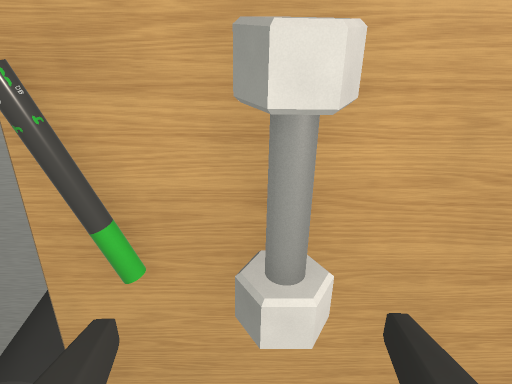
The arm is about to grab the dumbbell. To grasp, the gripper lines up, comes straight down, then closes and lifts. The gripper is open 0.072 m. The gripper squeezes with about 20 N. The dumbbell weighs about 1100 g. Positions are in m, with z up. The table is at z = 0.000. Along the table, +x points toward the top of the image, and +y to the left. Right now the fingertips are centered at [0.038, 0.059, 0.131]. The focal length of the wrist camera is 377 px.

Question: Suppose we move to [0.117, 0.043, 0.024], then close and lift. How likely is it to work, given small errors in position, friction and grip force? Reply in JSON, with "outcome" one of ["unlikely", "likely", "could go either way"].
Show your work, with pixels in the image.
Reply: Open fingertips: [202, 6] and [367, 5]
Their height above the table: 0.024 m
Way in: clear.
The fingers overlap it by 0.025 m from their tips.
They only catch its edge, so the first finger pushes it aside.
Answer: {"outcome": "unlikely"}

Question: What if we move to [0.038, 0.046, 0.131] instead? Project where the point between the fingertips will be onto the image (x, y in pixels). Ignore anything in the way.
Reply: [301, 326]

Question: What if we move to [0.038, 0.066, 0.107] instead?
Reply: [229, 272]

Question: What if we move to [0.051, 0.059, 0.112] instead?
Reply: [251, 248]

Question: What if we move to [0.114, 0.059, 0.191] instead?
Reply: [263, 23]

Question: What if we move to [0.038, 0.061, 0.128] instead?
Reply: [245, 321]

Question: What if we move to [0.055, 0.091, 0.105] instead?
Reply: [150, 223]

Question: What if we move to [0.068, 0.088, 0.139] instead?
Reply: [116, 254]
